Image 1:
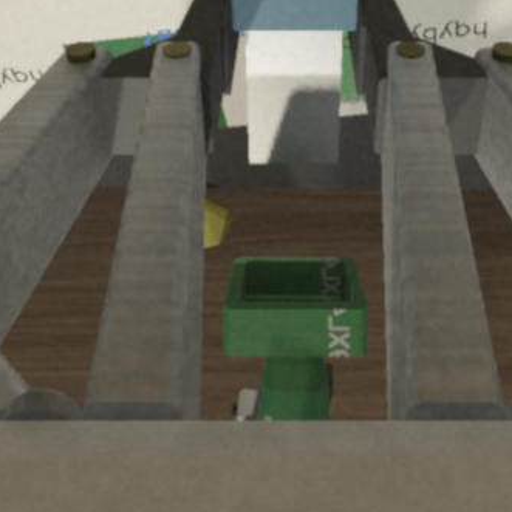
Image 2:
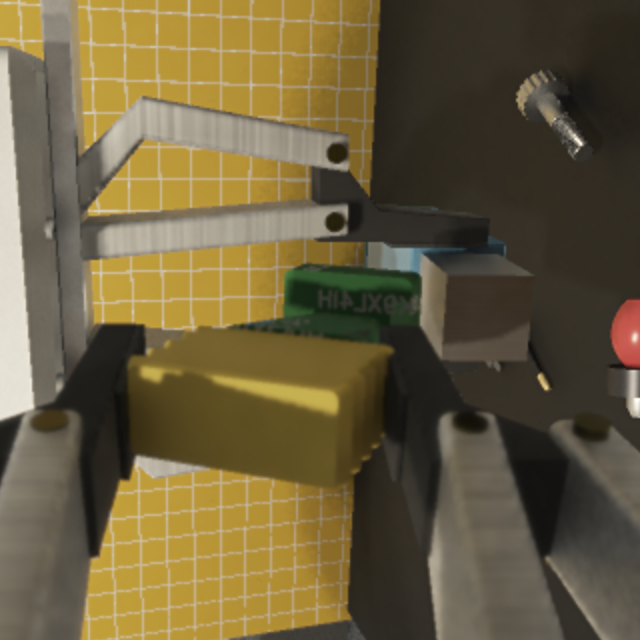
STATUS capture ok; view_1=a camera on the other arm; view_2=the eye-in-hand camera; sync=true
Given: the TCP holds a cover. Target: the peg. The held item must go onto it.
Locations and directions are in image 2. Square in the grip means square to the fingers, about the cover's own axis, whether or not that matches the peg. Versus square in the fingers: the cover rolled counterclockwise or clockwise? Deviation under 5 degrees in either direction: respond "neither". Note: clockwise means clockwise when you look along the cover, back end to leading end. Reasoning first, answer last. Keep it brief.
Across its leading end, its midline runs from (355, 390) to (359, 267)
Square in the fingers, that would run from (354, 390) to (359, 267)
So it's rolled about 0°
Final answer: neither
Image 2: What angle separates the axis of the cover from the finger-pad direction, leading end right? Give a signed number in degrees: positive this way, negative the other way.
23
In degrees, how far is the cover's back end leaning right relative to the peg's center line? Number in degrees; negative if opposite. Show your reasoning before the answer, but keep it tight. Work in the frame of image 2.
Leading end at (357, 329)
50 mm back along its center line: (257, 403)
If it were straight, that would be at (394, 412)
The difference has a component of 134.9 px left
At about 6.94 px/mm, that's 134.9 / 6.94 = 19.4 mm
Its back end leans asin(19.4 / 50) = 23° that way, so its leading end points right
Final answer: -23
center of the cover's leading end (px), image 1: (295, 279)
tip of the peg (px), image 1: (293, 139)
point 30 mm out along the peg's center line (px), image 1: (293, 245)
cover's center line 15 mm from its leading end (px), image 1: (295, 358)
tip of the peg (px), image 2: (487, 318)
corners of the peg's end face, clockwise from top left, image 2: (447, 274), (535, 275), (526, 361), (441, 360)
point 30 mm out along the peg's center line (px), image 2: (529, 355)
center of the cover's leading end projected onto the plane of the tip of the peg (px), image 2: (351, 315)
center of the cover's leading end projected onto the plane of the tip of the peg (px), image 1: (295, 226)
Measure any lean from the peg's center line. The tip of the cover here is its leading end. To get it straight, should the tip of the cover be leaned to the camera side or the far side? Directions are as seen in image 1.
Lean it 23° to the camera side.
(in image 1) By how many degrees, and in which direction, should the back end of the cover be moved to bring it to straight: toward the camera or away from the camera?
23°, away from the camera
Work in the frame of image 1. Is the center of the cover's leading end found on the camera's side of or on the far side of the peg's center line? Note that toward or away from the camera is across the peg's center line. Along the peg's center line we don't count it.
camera's side
